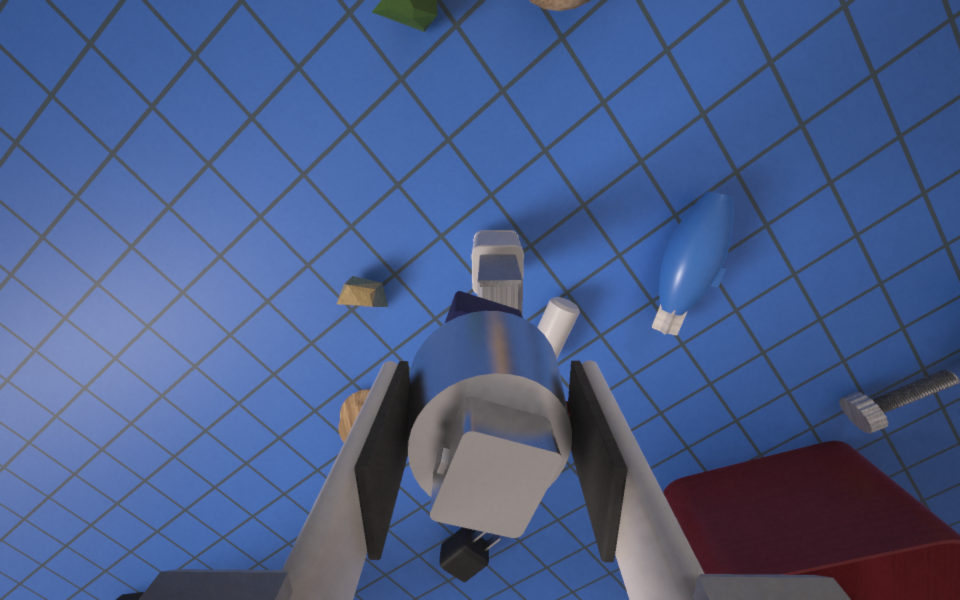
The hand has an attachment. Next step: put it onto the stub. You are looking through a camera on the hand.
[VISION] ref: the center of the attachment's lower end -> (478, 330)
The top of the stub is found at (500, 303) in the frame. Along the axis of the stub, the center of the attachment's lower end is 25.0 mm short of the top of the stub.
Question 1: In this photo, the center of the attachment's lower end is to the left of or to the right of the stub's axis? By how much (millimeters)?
8 mm left
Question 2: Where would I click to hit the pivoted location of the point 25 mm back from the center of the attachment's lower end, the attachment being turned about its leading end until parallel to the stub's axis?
(476, 368)
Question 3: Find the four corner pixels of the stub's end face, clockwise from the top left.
(480, 284), (520, 284), (519, 321), (480, 322)
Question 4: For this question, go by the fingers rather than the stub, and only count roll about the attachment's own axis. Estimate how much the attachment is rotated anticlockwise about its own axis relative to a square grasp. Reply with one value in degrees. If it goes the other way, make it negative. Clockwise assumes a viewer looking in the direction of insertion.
-21
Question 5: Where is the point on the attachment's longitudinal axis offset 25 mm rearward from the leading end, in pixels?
(482, 369)
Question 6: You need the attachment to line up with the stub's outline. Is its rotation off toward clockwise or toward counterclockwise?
It's off toward clockwise.
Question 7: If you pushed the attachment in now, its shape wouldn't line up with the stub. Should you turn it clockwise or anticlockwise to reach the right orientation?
Turn it anticlockwise.
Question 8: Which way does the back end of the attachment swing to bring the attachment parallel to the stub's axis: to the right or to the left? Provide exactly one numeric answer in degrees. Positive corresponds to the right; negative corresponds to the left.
-4
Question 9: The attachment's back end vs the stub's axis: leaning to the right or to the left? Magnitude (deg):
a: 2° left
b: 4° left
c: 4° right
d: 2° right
c
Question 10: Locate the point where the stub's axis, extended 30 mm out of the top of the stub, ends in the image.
(503, 337)
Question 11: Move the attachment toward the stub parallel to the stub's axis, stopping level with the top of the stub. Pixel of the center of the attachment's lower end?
(479, 303)
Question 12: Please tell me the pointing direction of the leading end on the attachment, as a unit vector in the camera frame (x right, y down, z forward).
[-0.05, -0.36, 0.93]
